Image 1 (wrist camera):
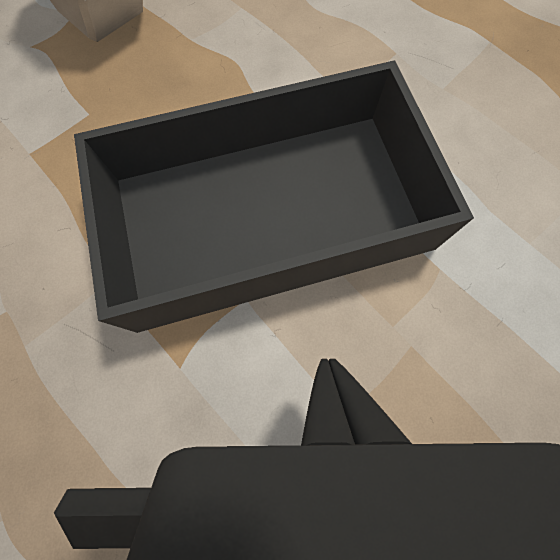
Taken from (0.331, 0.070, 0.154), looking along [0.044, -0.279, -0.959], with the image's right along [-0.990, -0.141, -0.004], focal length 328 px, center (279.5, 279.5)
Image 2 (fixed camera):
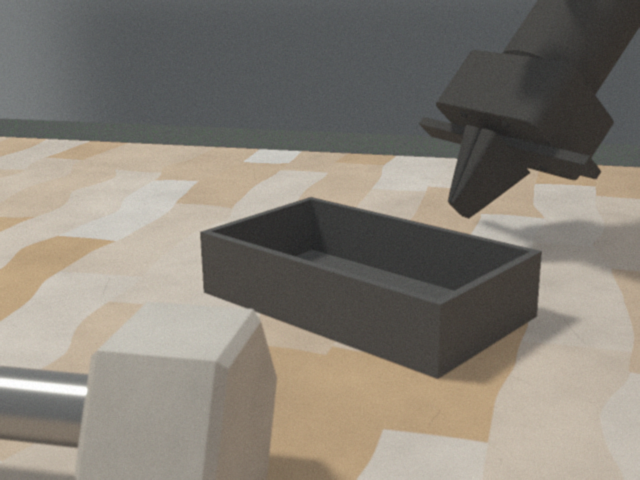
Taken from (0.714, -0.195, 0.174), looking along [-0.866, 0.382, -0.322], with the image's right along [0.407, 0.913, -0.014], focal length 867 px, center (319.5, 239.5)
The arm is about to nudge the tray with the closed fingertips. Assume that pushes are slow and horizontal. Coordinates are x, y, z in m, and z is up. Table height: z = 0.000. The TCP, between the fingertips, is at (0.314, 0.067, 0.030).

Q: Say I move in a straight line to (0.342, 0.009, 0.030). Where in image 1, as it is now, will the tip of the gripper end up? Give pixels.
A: (273, 222)

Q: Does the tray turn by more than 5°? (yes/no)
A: no
